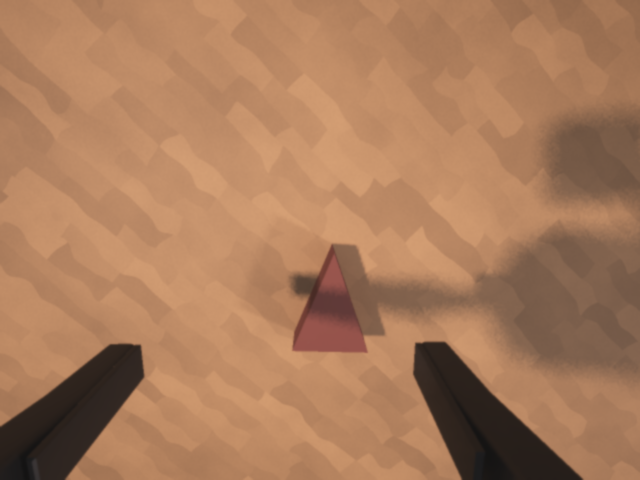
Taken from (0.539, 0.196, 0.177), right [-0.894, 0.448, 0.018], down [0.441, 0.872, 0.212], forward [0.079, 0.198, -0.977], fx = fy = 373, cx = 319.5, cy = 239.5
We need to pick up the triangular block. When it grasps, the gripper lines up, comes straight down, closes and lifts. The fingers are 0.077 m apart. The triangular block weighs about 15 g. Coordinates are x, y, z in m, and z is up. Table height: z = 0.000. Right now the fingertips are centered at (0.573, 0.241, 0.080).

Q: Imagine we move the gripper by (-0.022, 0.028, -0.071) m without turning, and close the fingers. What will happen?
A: It's held firmly, and lifts cleanly.

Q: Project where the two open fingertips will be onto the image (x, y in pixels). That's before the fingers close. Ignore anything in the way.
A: (279, 310) and (439, 309)

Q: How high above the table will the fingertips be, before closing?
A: 0.009 m

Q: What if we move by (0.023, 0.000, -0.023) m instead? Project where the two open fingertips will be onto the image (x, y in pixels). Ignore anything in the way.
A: (116, 353) and (336, 351)

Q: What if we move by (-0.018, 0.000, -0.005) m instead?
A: (204, 325) and (465, 323)

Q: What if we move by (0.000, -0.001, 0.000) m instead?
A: (141, 357) and (412, 355)

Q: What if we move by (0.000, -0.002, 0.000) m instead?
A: (138, 353) and (410, 351)
